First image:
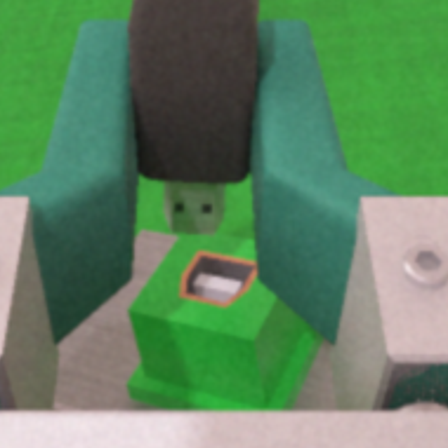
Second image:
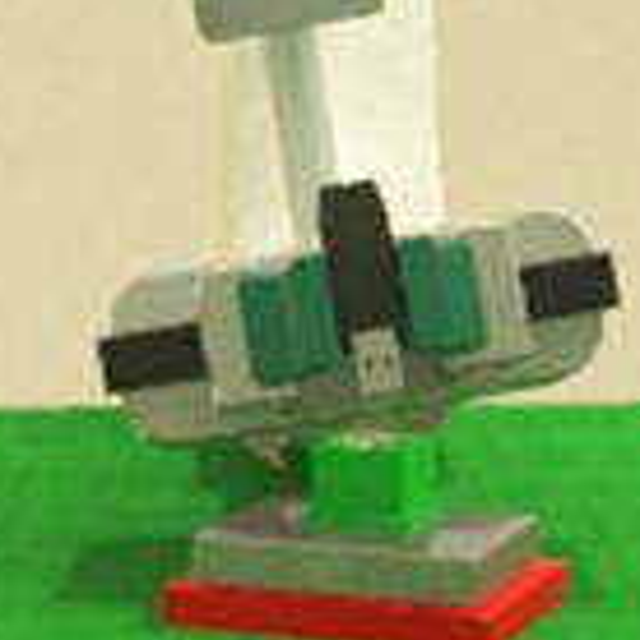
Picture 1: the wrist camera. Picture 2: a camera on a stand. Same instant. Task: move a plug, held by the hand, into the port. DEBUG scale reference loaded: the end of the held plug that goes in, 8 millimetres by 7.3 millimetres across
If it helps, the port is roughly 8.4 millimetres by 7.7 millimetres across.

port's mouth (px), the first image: x=216, y=278
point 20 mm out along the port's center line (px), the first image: x=194, y=160
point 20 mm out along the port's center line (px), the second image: x=374, y=338
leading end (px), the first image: x=194, y=213
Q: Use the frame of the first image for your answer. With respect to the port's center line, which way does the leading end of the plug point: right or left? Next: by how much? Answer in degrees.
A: 7 degrees left
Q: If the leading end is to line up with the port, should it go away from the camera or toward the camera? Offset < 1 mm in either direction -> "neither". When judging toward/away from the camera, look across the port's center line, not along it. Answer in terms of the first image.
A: toward
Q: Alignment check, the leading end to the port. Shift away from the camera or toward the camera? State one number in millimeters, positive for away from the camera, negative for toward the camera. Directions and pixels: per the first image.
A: -2.5
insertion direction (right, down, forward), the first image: [0.16, 0.86, 0.49]
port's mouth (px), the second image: x=374, y=440
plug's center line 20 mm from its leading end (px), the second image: x=365, y=291
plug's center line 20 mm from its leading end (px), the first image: x=194, y=108
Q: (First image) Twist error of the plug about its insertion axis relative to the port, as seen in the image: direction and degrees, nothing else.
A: counterclockwise 21°
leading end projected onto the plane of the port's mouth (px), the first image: x=205, y=268
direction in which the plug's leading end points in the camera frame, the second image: [0.17, 0.99, 0.00]
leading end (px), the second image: x=383, y=392
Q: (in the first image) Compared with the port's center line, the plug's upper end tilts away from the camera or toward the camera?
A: toward
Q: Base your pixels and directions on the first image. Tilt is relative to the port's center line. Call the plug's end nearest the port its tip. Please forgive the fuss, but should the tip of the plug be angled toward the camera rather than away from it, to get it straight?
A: Yes
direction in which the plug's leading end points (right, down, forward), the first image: [0.00, 0.73, 0.68]
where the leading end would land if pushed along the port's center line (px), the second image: x=383, y=442
